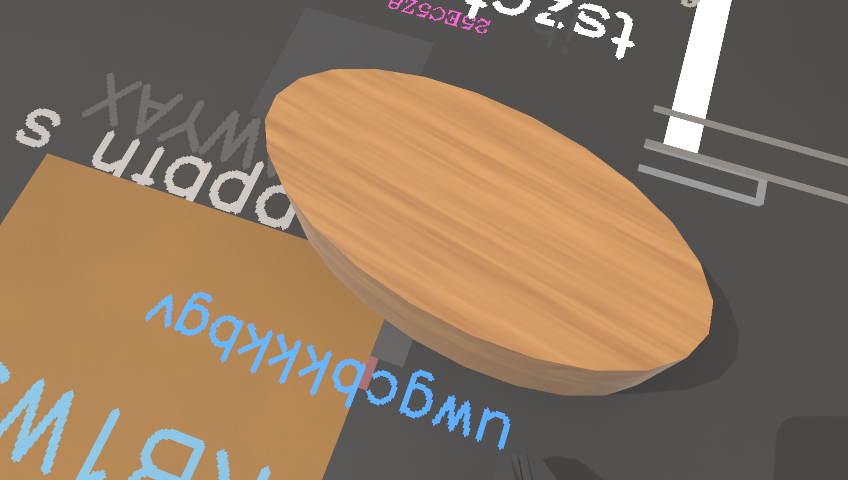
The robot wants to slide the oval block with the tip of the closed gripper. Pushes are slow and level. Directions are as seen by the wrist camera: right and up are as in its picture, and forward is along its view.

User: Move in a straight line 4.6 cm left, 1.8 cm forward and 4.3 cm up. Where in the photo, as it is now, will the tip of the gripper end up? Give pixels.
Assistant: [299, 255]

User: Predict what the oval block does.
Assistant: It slides along with almost no turn.
